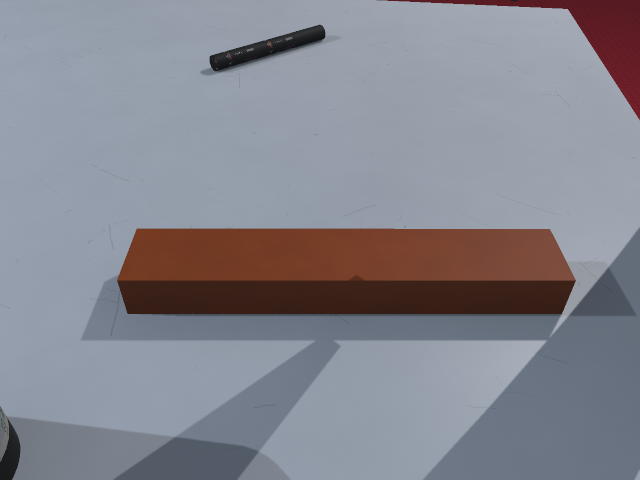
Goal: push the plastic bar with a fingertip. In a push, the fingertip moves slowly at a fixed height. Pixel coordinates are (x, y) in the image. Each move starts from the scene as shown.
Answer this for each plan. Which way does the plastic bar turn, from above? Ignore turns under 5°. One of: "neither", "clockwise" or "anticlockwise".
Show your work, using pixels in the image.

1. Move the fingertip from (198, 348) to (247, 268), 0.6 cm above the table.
Center of mass: (344, 270)
Looking along the push, its line passes 5.9 cm left of the center of mass.
Pushing on the left turns it clockwise.
Answer: clockwise

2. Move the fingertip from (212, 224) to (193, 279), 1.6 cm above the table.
Center of mass: (344, 270)
Looking along the push, its line passes 8.6 cm right of the center of mass.
Pushing on the right turns it counterclockwise.
Answer: anticlockwise

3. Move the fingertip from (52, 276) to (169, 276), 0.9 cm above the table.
Center of mass: (344, 270)
Looking along the push, its line passes 0.1 cm right of the center of mass.
That leaves almost no lever to turn it.
Answer: neither
